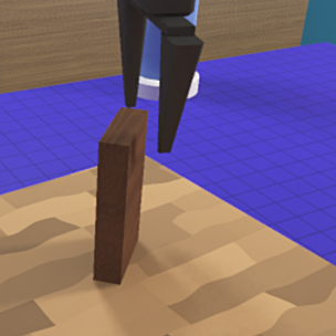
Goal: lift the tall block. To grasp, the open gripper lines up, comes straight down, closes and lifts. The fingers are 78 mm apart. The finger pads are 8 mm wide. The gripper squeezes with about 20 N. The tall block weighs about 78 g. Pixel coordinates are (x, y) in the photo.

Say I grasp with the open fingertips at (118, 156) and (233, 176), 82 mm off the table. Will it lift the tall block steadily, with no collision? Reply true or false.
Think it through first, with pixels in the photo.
Way in: a finger hits the tall block at (114, 124).
Answer: false
